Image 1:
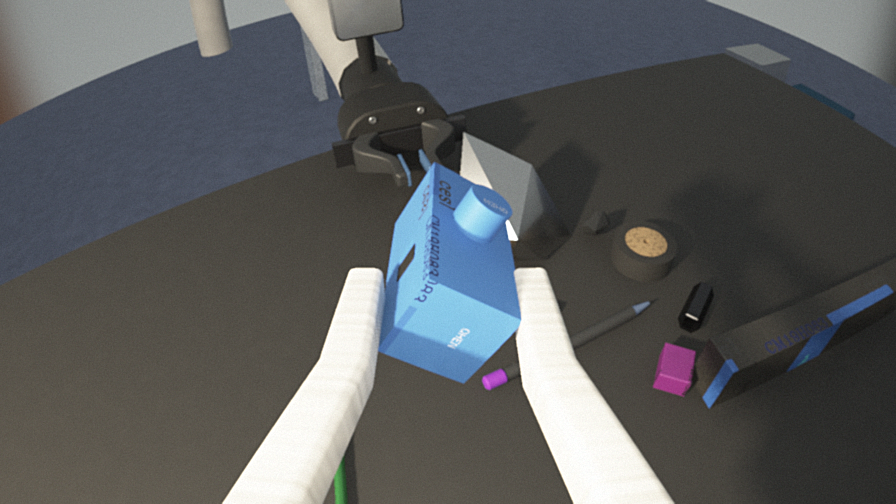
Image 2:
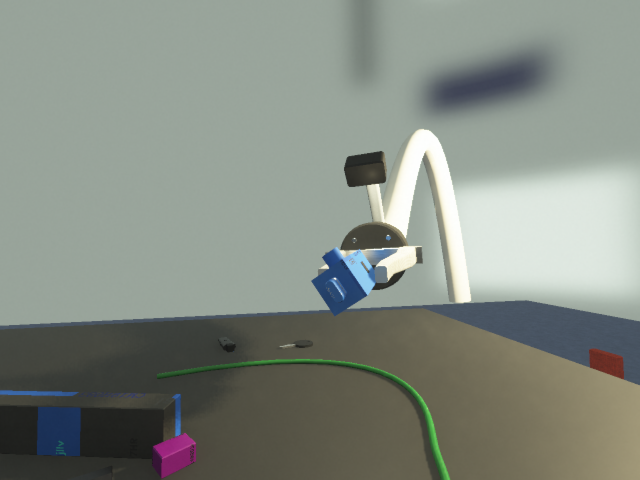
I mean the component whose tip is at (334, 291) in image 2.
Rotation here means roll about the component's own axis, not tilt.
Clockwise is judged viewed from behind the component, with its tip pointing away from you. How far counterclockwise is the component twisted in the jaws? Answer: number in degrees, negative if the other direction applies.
-31

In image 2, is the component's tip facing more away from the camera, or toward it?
toward
